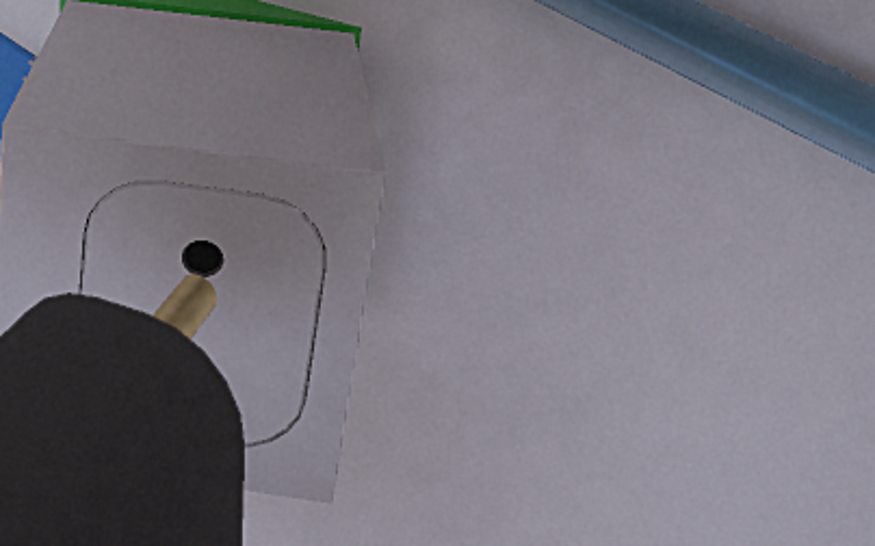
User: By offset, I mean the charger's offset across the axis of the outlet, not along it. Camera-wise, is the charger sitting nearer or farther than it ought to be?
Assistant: nearer
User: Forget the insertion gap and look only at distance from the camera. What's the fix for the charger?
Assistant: Move it away from the camera.
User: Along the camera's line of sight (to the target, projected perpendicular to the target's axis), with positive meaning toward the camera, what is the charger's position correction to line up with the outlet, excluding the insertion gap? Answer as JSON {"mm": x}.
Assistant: {"mm": -14.5}
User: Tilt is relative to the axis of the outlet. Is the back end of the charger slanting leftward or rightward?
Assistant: It slants leftward.
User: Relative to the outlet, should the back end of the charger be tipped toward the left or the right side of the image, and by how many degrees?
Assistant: Toward the right side, 21 degrees
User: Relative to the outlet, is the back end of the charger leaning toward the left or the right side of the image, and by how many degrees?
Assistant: Toward the left side, 21 degrees
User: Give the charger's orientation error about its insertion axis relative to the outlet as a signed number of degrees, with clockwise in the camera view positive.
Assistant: -5°
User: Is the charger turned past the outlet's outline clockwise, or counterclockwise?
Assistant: counterclockwise
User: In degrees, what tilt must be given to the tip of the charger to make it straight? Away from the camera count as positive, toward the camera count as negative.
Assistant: -2°
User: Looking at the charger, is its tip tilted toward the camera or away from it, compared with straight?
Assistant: away
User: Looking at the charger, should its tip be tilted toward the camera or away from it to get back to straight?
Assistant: toward
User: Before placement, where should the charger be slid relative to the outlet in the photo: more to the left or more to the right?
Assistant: It should be slid more to the left.
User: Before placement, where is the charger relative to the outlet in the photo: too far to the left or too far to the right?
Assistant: It's too far to the right.
